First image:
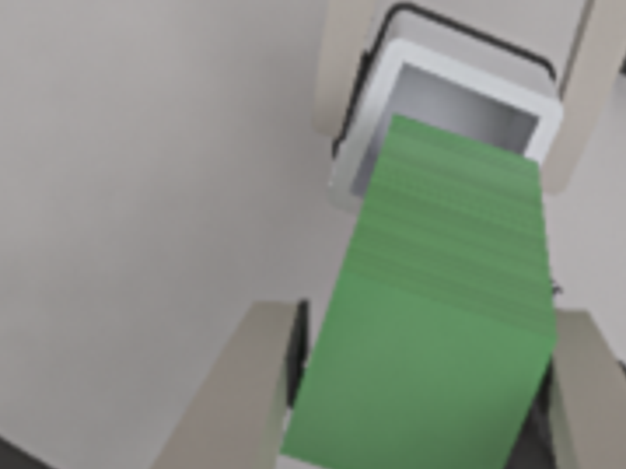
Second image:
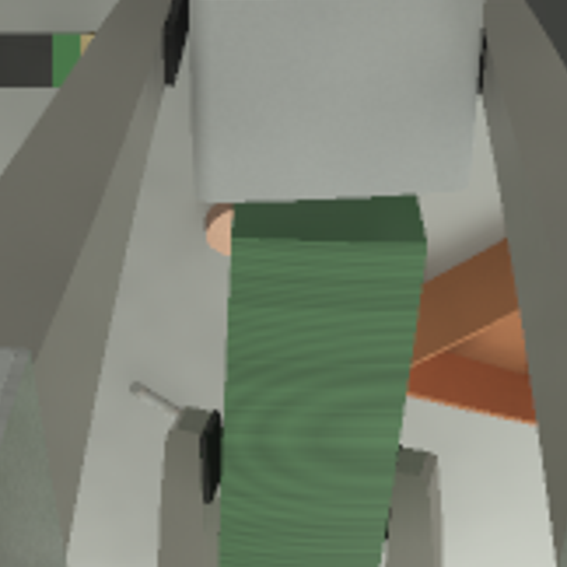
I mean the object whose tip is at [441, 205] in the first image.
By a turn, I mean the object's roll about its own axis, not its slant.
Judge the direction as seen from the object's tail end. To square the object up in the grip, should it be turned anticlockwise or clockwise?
anticlockwise
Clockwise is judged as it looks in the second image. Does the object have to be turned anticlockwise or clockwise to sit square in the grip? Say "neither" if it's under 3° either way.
clockwise
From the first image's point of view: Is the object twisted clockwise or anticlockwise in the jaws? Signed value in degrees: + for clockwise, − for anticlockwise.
17
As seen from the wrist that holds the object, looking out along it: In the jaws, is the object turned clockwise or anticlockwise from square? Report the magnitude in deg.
17° clockwise
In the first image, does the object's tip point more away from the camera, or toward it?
away
